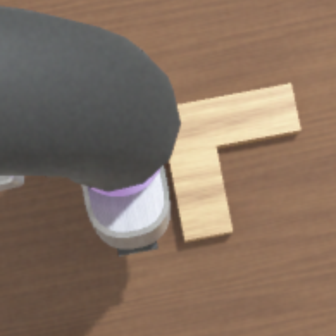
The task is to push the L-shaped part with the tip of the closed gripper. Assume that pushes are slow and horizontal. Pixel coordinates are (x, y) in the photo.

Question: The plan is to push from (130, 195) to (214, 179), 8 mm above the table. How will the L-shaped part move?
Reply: It slides, and turns counterclockwise by about 15° (seen from above).
